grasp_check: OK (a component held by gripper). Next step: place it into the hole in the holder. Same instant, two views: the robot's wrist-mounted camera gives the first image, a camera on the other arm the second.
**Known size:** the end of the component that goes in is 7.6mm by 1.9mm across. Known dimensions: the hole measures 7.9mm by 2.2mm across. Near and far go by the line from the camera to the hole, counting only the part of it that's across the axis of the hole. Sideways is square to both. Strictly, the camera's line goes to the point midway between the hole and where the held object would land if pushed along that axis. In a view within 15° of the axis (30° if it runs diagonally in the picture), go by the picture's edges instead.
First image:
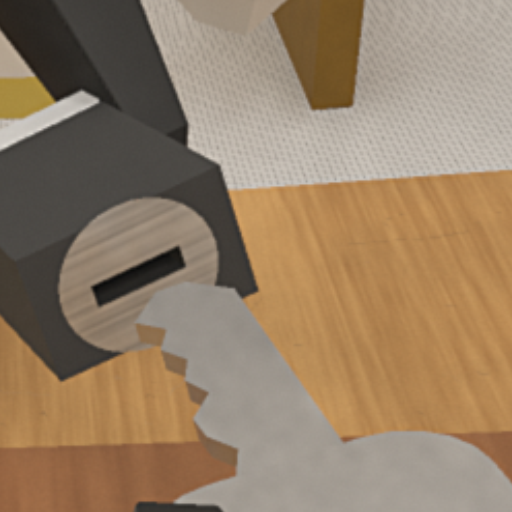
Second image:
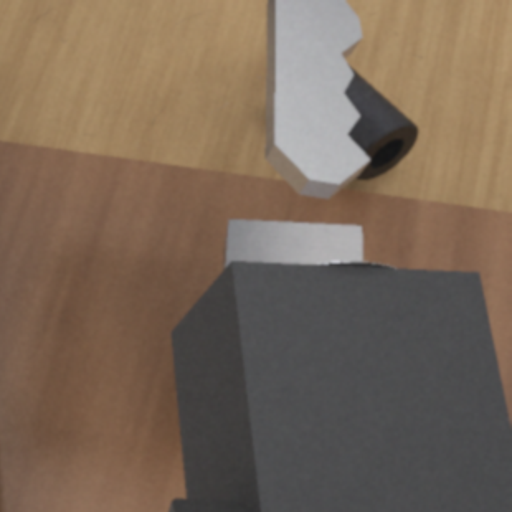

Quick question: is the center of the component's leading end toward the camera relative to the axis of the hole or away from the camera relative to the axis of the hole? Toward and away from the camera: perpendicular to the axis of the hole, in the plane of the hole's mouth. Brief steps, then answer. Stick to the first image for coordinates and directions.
The first image: tip at [173, 296], hole at [138, 276]
The second image: tip at [318, 189], hole at [314, 303]
Let g be the gap along the axis, d the offset away from the first image's camera, and s the offset downward in the first image
s ≈ -0.4 mm
In the first image it looks 3.0 mm out along the axis: 0.52 g + 0.86 d = 3.0
In the second image it looks 8.9 mm out along the axis: 0.91 g - 0.23 d - 0.35 s = 8.9
Solving: g = 9.1 mm, d = -2.0 mm
Answer: Toward
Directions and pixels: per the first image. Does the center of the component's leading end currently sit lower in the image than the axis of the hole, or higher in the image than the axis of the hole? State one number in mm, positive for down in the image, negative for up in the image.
-0.4
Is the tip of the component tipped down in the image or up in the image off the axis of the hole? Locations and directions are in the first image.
Up
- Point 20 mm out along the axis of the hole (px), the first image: [256, 369]
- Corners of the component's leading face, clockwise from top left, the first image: [155, 292], [185, 281], [190, 301], [161, 311]
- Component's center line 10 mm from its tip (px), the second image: [317, 93]
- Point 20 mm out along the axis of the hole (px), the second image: [283, 88]
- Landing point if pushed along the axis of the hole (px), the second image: [334, 292]
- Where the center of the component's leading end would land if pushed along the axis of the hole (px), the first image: [125, 259]
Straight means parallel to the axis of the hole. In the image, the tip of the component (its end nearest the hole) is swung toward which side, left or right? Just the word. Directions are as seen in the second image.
left
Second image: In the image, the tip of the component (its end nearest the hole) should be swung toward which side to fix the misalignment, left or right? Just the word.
right
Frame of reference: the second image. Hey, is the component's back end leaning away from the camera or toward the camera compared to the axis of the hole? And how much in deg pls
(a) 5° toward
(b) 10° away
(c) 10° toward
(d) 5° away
b
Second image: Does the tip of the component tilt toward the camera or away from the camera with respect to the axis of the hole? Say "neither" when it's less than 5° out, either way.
Toward
